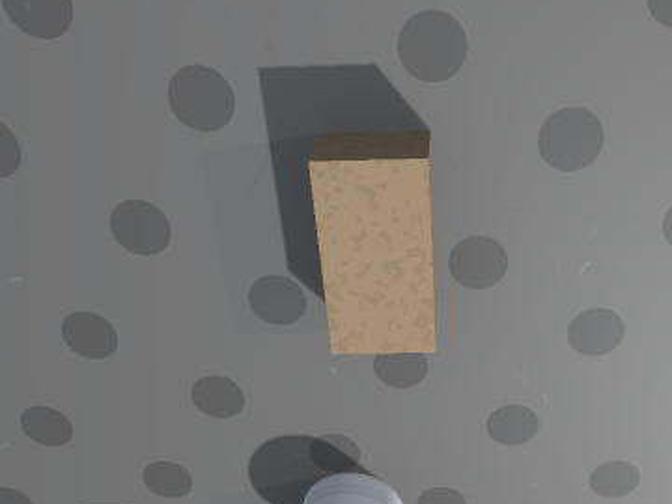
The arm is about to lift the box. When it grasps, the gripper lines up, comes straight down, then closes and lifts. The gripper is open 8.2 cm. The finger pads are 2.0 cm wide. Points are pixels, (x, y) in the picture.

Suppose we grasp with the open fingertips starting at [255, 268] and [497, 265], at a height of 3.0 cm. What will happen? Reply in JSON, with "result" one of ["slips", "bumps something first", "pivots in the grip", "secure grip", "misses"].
{"result": "misses"}
